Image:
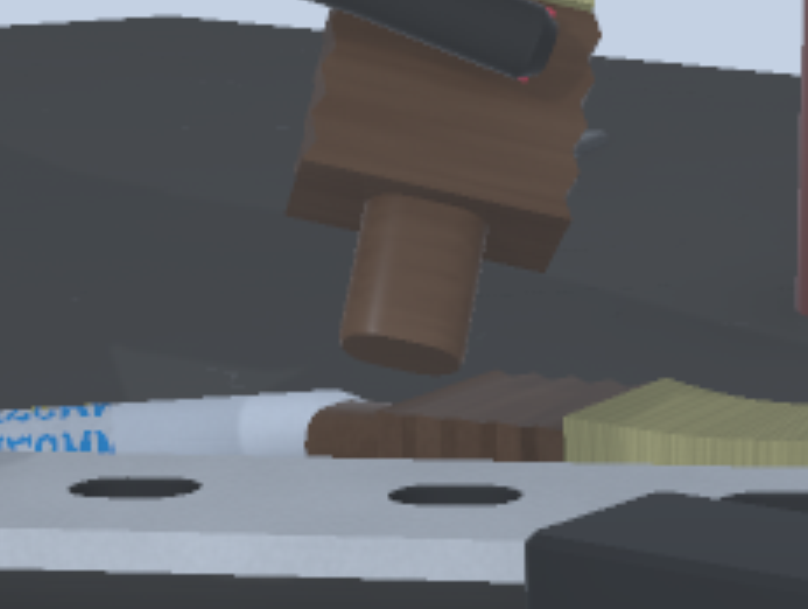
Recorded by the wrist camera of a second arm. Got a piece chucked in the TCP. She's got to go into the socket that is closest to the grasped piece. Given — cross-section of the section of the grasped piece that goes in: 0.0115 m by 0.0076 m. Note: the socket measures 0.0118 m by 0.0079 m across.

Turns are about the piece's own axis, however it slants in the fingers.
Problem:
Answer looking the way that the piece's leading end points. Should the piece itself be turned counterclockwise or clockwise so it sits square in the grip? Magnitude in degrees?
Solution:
Counterclockwise, 7.2°
